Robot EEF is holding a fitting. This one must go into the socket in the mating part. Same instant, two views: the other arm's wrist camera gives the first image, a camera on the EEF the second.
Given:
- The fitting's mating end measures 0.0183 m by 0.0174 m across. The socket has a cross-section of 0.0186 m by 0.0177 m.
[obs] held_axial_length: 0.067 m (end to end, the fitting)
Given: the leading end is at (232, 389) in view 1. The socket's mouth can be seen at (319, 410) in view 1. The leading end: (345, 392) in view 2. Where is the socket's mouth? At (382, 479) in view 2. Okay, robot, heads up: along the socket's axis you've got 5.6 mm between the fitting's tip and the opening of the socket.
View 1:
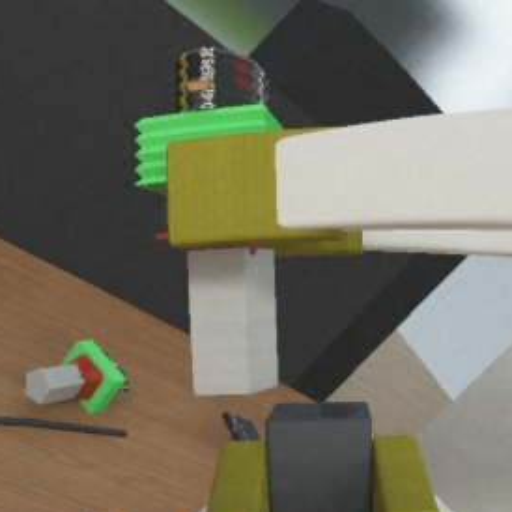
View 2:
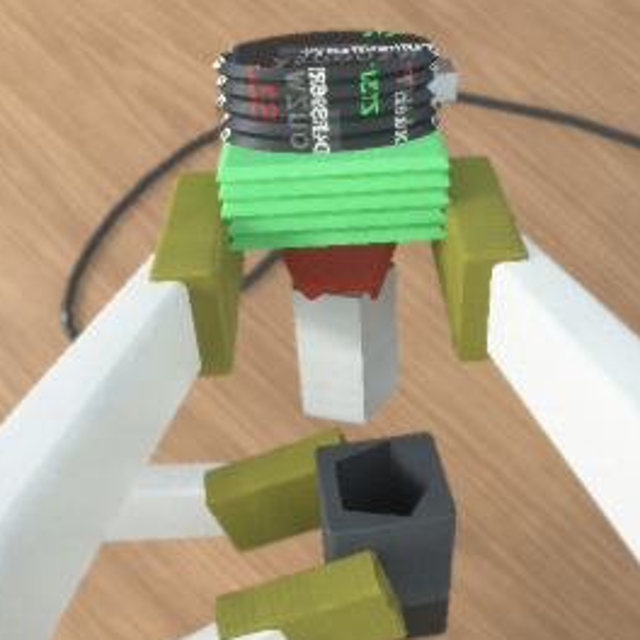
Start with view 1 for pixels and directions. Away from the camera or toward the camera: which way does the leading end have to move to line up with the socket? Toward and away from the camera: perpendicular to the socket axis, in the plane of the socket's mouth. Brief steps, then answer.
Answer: View 1: leading end at (232, 389), socket at (319, 410)
View 2: leading end at (345, 392), socket at (382, 479)
Let g be the gap along the axis, d the offset away from view 1's camera, and s the offset to the right in view 1
s ≈ -18.1 mm
In view 1 it looks 5.0 mm out along the axis: 0.98 g + 0.18 d + 0.01 s = 5.0
In view 2 it looks -6.5 mm across the axis (right is positive): 0.97 d + 0.26 s = -6.5
Solving: g = 5.6 mm, d = -1.8 mm
Final answer: away
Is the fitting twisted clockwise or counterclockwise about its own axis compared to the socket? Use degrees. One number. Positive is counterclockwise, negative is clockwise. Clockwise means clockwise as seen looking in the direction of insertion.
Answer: -6
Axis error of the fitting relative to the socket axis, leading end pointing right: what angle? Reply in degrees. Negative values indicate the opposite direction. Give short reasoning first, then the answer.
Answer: Leading end at (232, 389)
50 mm back along its center line: (224, 148)
If it were straight, that would be at (224, 148)
The difference has a component of 0.0 px right
At about 4.91 px/mm, that's 0.0 / 4.91 = 0.0 mm
Its tail end leans asin(0.0 / 50) = 0° that way
Final answer: 0
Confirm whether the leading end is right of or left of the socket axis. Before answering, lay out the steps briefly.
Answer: Leading end at (232, 389), socket at (319, 410)
Gap along the axis ≈ 5.6 mm
Pushed straight in, it lands at (233, 415)
Its miss has a component of 86.4 px left
Scale that way ≈ 4.77 px/mm
Offset = 86.4 / 4.77 = 18.1 mm
Final answer: left
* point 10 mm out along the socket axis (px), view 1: (318, 363)
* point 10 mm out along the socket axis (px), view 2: (382, 440)
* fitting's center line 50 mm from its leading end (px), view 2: (332, 151)
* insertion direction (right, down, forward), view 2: [0.05, 0.87, 0.48]
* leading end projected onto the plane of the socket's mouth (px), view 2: (347, 413)
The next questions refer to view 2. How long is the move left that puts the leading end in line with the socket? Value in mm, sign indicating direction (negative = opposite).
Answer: -6.0
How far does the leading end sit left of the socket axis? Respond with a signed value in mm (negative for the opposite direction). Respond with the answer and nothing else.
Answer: 6.0
